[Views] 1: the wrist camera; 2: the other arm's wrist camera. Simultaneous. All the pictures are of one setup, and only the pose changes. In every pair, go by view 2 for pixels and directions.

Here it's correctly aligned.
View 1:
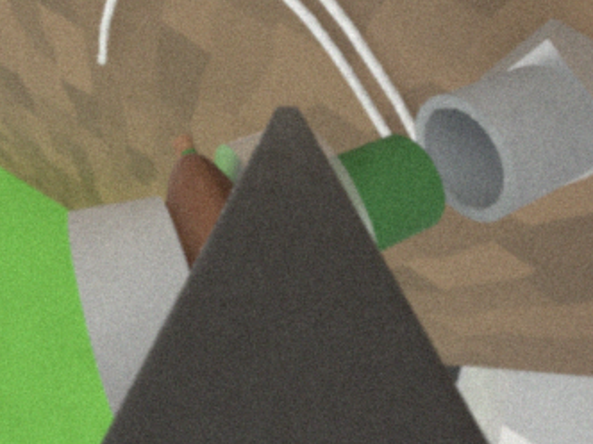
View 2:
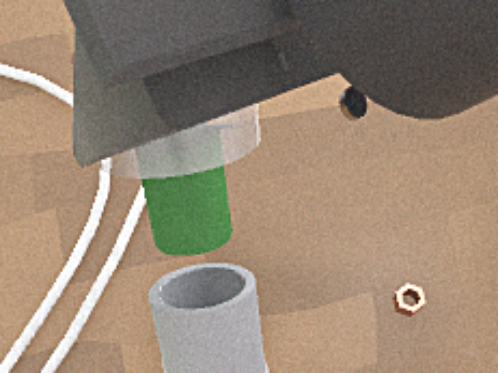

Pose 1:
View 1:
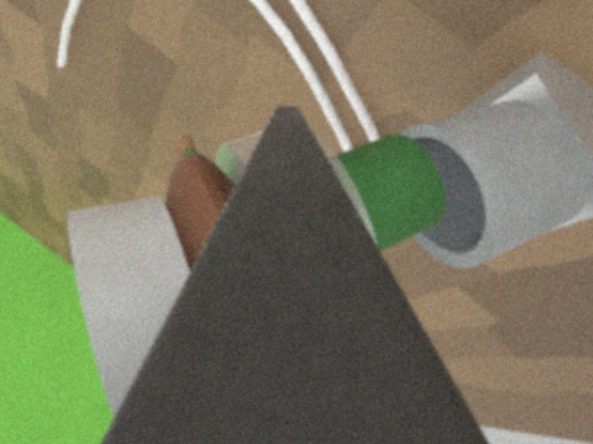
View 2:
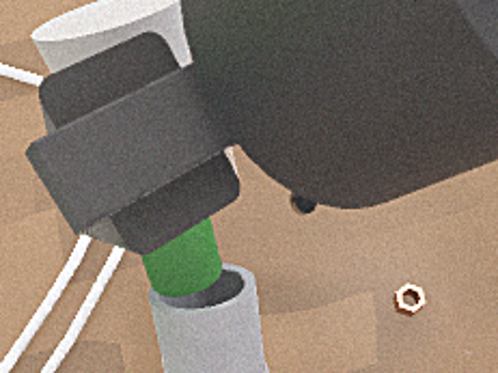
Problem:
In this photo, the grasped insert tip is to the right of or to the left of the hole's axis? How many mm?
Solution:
3.8 mm left
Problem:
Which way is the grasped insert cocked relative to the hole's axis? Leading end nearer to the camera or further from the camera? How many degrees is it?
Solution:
3.5° further
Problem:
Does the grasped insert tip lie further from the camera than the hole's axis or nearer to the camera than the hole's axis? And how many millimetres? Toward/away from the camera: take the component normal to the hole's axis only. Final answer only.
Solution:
5.3 mm further

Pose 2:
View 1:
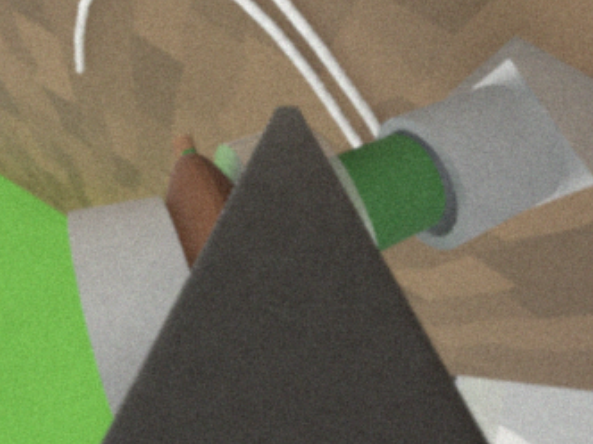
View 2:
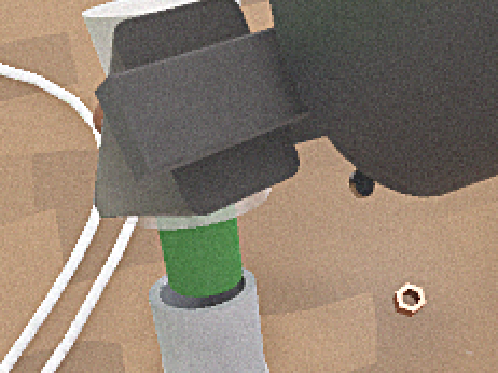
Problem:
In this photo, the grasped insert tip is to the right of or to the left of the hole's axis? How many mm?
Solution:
1.7 mm right
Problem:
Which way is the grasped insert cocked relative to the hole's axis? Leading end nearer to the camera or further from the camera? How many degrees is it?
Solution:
0.0°
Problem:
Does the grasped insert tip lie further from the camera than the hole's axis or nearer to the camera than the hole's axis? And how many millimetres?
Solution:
1.2 mm further

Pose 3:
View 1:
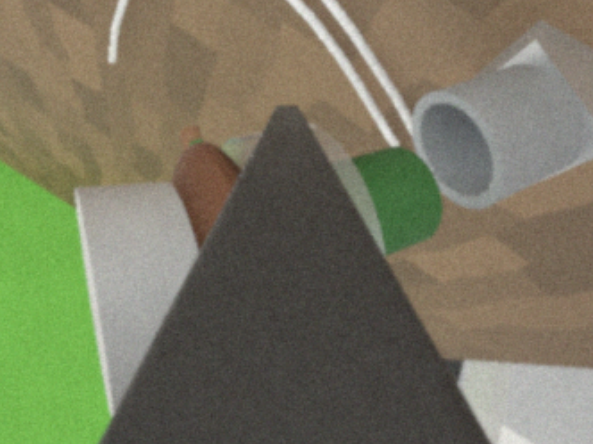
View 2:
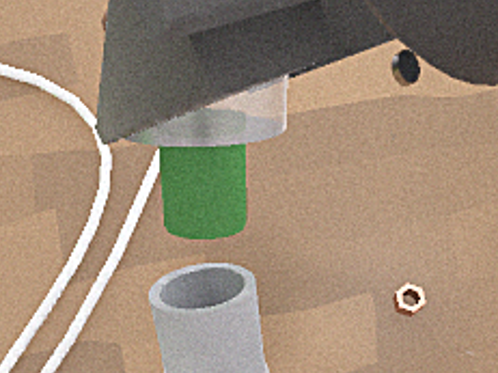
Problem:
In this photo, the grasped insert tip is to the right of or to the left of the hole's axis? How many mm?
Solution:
3.7 mm right
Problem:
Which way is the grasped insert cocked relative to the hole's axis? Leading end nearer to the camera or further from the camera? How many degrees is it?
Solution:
4.0° nearer
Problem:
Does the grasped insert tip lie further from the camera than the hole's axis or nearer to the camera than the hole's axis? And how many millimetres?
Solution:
5.2 mm nearer

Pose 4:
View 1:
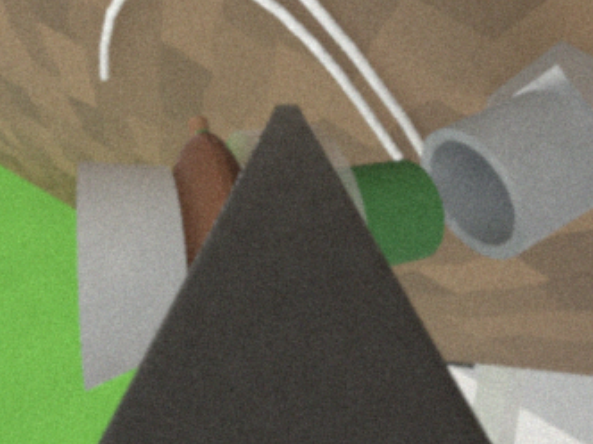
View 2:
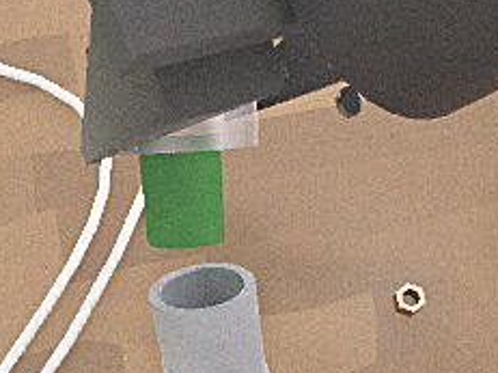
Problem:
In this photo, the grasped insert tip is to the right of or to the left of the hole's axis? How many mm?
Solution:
2.1 mm left
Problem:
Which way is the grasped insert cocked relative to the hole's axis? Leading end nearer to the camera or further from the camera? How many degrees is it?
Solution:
13.1° nearer
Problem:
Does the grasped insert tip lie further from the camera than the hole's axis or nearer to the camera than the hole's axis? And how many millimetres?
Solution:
2.5 mm further
